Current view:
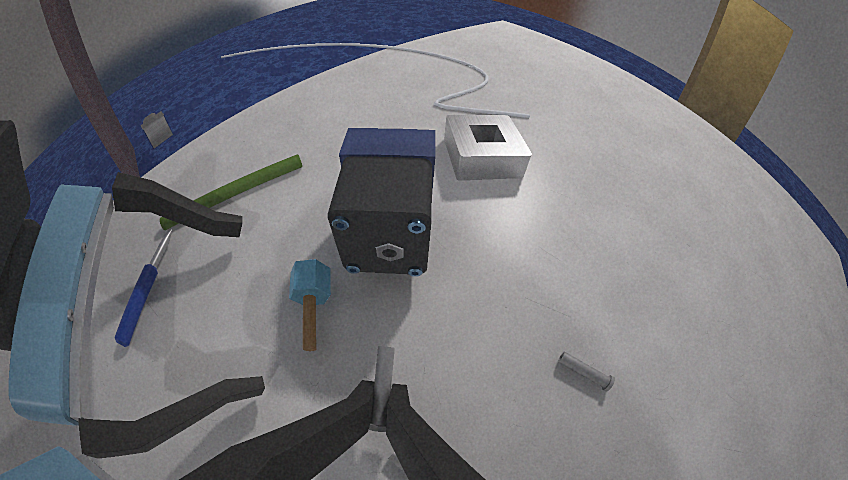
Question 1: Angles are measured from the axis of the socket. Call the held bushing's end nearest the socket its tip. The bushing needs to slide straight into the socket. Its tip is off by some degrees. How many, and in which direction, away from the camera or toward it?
13 degrees, toward the camera.
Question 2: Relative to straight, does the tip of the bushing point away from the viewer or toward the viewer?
toward
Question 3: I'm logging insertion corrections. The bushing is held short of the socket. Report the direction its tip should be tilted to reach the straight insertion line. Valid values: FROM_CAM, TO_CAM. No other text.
FROM_CAM
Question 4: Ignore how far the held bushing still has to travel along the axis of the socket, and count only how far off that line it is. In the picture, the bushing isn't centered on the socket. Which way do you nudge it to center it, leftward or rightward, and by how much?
Leftward, 2 mm
